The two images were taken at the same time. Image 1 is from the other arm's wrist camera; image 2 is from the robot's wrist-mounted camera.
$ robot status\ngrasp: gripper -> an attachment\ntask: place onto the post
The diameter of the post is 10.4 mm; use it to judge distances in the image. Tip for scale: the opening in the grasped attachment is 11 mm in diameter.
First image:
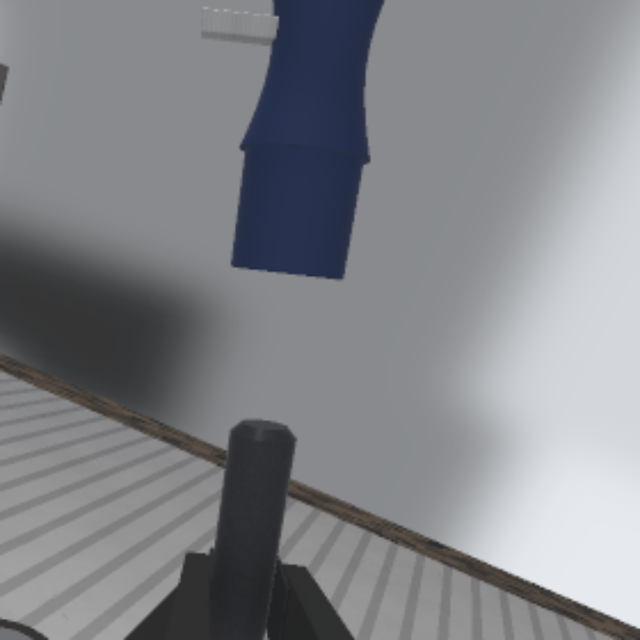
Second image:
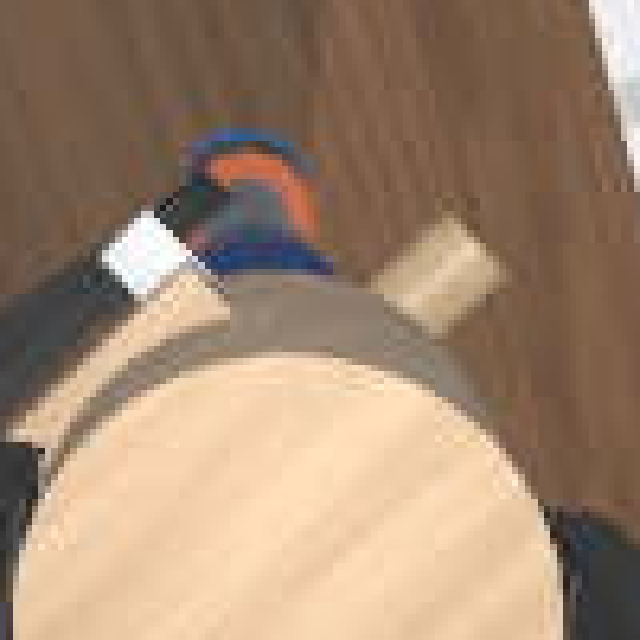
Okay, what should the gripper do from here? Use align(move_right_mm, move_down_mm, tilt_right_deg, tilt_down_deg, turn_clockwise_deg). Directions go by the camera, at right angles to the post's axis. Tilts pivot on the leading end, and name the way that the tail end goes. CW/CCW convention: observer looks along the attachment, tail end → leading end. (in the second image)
align(0.0, 0.0, 0, 0, 0)
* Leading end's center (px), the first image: (286, 273)
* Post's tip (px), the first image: (264, 424)
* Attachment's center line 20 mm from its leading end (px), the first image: (309, 117)
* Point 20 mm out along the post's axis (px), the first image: (284, 287)
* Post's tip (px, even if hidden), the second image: (252, 277)
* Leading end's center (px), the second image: (255, 312)
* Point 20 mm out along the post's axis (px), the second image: (255, 309)
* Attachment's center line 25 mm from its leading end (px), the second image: (260, 364)
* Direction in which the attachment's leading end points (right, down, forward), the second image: [0.04, -0.23, 0.97]
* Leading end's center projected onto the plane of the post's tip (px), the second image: (252, 276)
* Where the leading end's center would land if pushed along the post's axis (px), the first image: (264, 424)
